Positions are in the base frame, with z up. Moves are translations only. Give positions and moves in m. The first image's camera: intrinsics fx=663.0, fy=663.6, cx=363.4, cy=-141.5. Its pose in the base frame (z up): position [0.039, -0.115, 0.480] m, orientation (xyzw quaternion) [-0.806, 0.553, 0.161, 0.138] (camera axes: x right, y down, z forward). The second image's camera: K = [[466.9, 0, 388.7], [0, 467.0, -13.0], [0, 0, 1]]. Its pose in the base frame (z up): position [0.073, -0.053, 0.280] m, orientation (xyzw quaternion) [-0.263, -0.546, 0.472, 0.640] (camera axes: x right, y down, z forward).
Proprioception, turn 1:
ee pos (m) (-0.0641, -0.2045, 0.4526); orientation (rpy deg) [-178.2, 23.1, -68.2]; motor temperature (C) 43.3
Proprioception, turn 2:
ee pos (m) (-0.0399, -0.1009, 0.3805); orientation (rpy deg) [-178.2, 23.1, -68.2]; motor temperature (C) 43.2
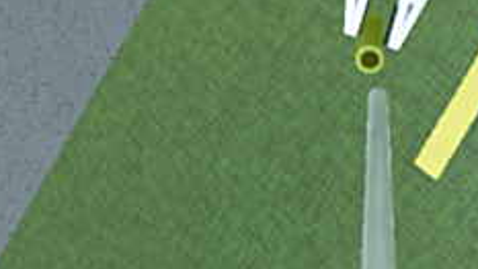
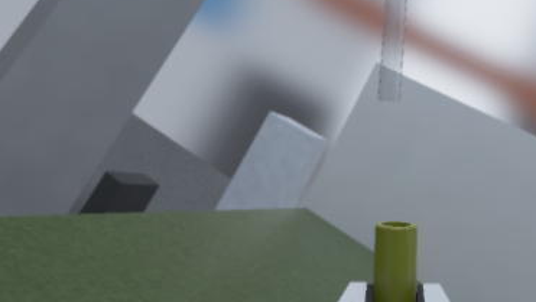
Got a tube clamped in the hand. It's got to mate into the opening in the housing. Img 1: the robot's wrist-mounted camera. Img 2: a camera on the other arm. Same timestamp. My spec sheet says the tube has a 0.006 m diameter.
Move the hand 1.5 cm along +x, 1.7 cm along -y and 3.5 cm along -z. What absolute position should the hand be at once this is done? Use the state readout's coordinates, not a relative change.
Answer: (-0.0249, -0.1179, 0.3455)
